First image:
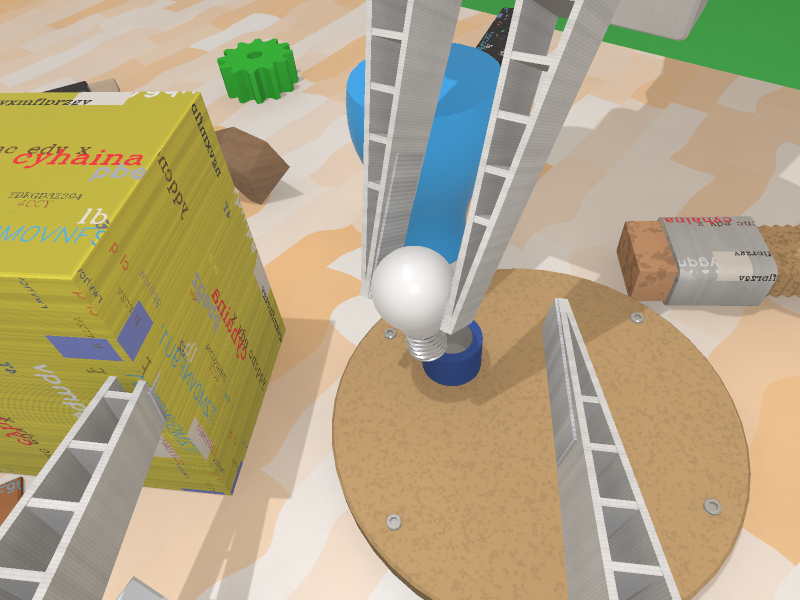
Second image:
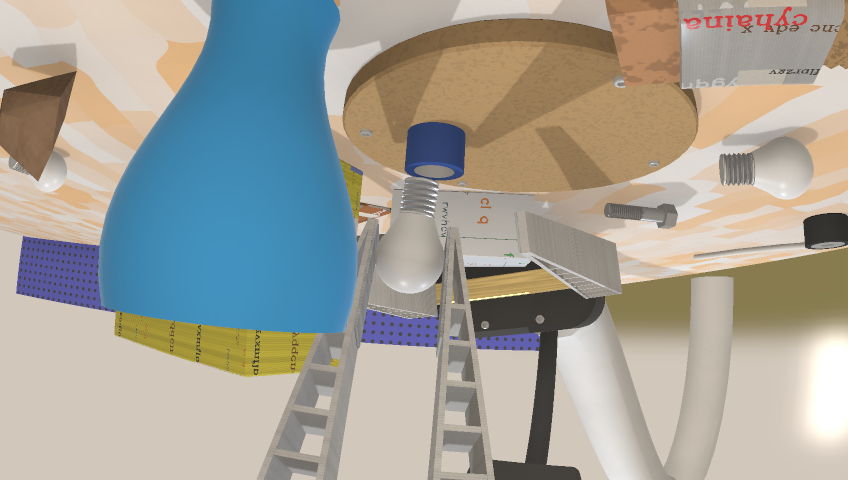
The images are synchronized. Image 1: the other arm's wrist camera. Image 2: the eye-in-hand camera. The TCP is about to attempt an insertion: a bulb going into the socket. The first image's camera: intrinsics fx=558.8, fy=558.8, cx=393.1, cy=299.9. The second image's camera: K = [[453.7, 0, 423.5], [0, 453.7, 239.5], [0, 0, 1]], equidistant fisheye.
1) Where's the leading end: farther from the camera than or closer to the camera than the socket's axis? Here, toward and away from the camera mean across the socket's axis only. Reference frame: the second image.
farther
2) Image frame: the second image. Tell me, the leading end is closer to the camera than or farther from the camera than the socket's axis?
farther
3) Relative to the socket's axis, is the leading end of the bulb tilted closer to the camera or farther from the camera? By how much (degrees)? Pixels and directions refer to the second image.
4° closer
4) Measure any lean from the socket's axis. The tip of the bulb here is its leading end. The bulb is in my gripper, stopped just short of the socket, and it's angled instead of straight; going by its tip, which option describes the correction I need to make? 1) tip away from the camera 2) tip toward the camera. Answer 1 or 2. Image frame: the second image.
1
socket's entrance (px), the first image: (451, 336)
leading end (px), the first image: (428, 346)
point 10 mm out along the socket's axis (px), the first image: (451, 315)
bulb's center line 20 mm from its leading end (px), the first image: (417, 303)
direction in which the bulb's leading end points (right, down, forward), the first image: [0.19, 0.64, 0.74]
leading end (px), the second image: (422, 181)
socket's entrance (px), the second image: (434, 171)
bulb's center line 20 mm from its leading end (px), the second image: (412, 240)
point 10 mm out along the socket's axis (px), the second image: (432, 202)
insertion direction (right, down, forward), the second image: [0.06, -0.98, 0.16]
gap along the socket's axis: 1 mm
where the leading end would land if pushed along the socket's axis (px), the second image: (422, 177)
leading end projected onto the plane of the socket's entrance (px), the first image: (428, 348)
